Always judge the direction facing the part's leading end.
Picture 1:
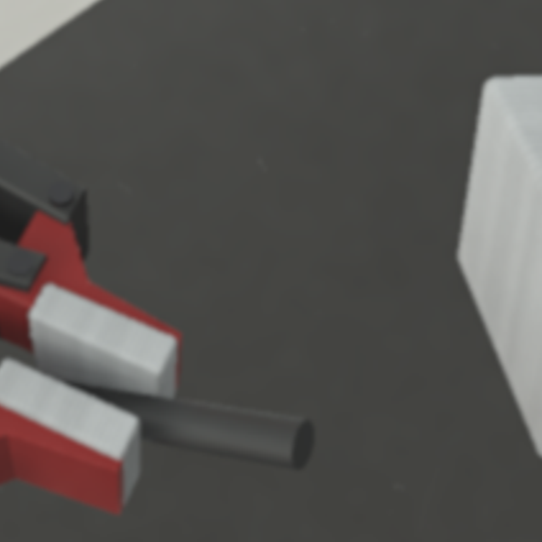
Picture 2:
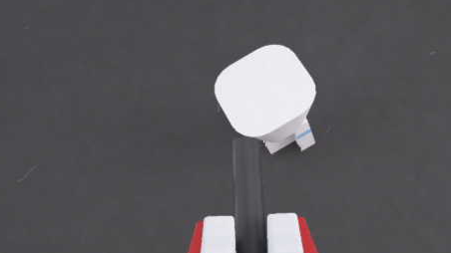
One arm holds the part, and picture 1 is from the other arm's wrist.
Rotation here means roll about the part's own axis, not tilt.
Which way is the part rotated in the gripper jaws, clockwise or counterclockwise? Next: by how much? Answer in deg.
0 degrees
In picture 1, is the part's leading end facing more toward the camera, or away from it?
toward
